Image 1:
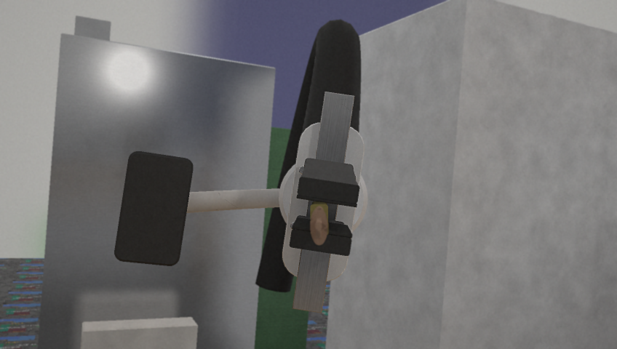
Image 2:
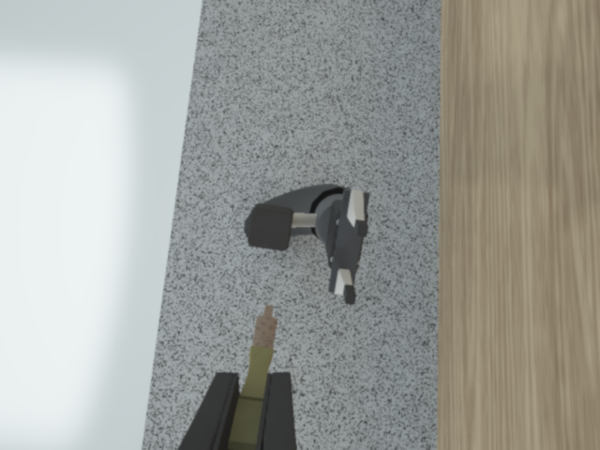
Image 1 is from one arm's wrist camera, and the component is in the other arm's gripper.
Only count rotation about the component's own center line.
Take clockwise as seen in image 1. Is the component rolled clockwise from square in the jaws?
no
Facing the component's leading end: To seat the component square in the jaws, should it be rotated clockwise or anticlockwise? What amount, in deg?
clockwise, 10°
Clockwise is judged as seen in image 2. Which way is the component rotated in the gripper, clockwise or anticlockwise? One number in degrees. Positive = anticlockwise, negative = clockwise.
-10
